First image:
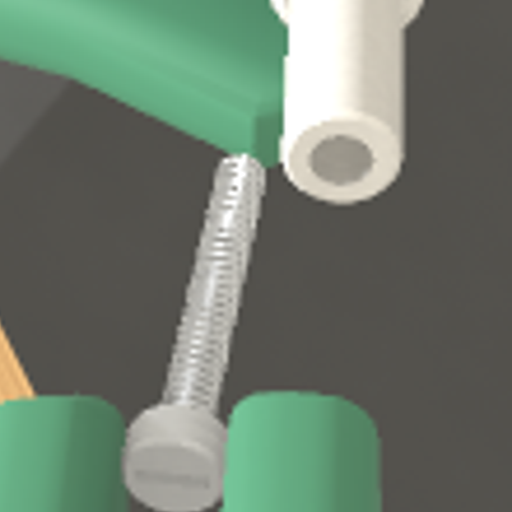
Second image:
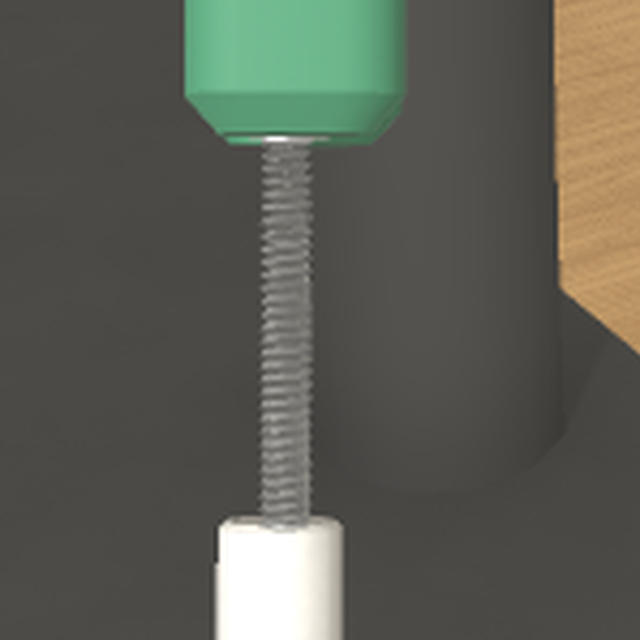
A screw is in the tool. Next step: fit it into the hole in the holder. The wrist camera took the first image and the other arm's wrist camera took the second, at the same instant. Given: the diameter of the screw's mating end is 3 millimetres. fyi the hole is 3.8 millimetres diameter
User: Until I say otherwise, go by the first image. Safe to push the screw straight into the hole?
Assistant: No. Tilt the screw's rear end 6° right, pivoting on its tip. Move the screw 5.9 mm right and 1.0 mm to the near side. Then slide it straight in.
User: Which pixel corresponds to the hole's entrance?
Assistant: x=341, y=160
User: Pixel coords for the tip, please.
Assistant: x=242, y=172
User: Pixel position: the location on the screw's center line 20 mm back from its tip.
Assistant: x=187, y=415
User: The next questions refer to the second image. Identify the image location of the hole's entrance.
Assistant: x=279, y=520
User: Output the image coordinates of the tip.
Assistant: x=285, y=526
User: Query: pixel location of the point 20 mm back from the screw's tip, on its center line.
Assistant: x=286, y=172
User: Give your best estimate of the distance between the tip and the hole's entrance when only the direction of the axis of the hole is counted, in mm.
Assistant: 0.3 mm
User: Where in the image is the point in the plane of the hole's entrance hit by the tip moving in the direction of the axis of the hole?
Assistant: x=285, y=531
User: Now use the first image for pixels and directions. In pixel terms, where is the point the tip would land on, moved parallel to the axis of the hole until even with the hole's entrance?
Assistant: x=242, y=169
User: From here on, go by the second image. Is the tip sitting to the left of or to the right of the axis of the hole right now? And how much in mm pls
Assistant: Right, 0.3 mm
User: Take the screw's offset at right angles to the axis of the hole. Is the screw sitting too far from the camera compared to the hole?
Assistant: No
